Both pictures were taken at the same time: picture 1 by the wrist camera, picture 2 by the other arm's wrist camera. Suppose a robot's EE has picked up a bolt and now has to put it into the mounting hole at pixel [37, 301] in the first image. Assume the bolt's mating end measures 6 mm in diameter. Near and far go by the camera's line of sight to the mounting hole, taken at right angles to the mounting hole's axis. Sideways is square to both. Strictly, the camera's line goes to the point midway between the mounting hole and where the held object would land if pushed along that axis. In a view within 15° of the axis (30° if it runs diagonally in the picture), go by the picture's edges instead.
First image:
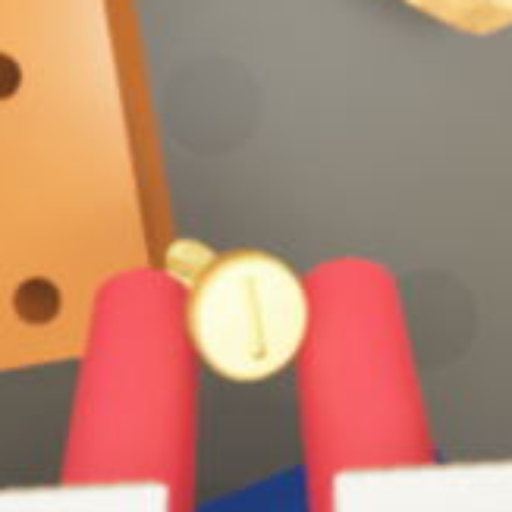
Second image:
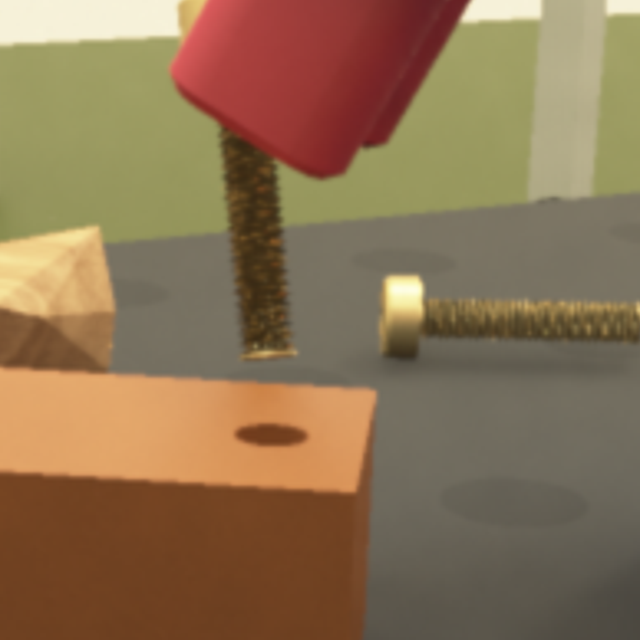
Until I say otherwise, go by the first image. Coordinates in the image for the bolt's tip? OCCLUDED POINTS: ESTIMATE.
(186, 260)
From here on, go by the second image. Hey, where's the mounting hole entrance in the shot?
(271, 435)
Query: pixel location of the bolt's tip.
(268, 358)
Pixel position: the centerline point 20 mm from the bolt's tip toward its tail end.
(249, 158)
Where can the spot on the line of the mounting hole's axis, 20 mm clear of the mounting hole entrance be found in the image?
(278, 221)
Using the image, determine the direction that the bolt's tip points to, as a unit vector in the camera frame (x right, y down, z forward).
[0.09, 0.99, 0.07]
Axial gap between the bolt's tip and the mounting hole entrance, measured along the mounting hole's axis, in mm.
1.0 mm
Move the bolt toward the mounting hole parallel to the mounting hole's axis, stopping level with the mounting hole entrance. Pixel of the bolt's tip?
(267, 368)
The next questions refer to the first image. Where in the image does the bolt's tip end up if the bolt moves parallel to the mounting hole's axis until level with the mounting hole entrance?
(187, 258)
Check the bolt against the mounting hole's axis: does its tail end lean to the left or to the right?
Right
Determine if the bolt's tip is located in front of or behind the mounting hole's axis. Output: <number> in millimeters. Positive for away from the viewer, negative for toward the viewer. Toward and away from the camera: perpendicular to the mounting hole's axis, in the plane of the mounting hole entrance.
-15.1
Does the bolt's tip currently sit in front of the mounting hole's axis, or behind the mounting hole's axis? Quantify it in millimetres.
In front, 15.1 mm
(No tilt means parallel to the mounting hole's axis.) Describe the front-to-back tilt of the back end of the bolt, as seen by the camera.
Leaning toward the camera
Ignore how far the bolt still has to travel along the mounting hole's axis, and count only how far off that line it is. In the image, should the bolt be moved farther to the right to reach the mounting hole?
No
